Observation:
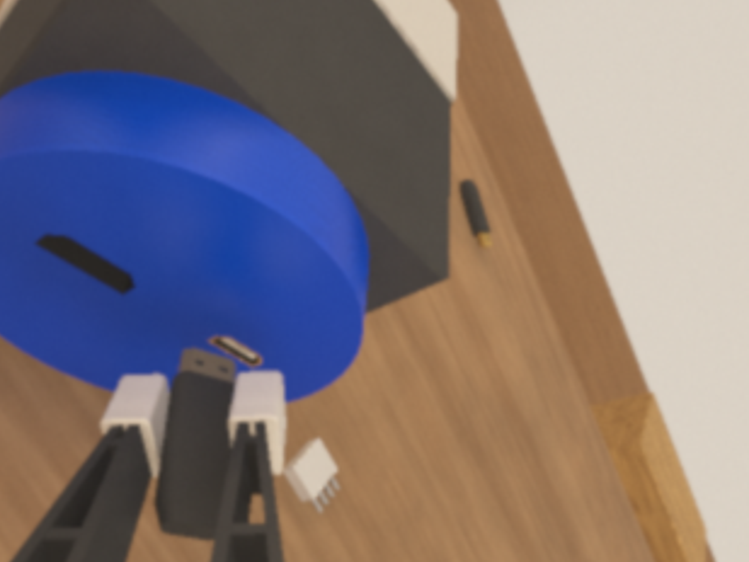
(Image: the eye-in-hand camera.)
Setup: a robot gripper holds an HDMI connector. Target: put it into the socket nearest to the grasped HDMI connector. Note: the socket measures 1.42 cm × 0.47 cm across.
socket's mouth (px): [238, 350]
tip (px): [210, 357]
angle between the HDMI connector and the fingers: 21 degrees
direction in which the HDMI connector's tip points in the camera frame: [-0.03, -0.84, 0.54]
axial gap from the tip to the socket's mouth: 6 mm
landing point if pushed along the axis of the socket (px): [214, 337]
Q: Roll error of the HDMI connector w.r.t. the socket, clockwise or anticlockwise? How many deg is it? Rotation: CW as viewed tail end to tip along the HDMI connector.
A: anticlockwise, 21 degrees
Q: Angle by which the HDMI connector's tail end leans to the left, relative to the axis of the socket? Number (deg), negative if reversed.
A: -4
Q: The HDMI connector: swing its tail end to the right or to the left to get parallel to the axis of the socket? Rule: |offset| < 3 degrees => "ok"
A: left
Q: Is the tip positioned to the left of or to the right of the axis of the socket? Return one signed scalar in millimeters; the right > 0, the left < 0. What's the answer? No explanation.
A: -7
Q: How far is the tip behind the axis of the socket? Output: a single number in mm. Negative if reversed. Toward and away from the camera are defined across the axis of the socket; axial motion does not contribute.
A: -4
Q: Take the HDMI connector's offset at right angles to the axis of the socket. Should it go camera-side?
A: No.
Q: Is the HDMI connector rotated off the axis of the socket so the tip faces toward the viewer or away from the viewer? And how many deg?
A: away, 10 degrees
